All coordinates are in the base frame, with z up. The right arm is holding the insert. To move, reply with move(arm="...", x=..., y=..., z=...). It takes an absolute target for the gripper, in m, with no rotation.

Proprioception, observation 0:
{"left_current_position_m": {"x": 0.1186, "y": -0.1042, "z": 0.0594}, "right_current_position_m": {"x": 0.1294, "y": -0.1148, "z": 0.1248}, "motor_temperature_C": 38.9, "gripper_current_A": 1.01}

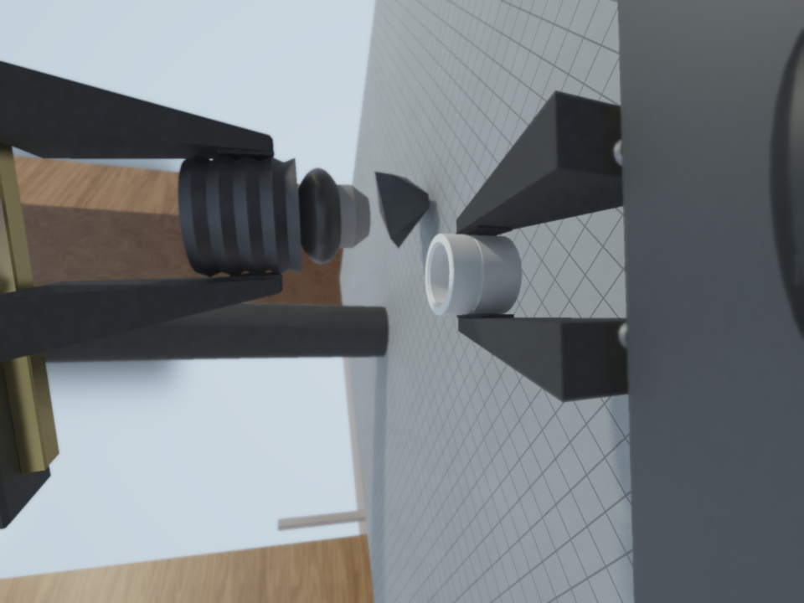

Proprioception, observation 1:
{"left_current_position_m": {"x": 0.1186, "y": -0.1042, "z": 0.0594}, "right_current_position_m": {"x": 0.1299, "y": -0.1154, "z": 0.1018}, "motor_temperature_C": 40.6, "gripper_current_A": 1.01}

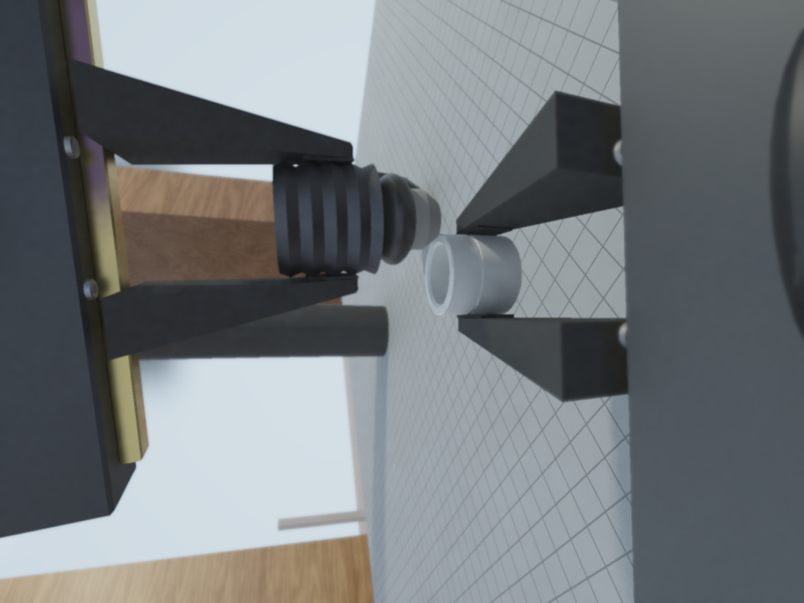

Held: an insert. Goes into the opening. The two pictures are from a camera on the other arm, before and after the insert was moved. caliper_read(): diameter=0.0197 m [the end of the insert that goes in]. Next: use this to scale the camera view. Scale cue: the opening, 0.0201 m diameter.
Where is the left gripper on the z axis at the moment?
0.0594 m
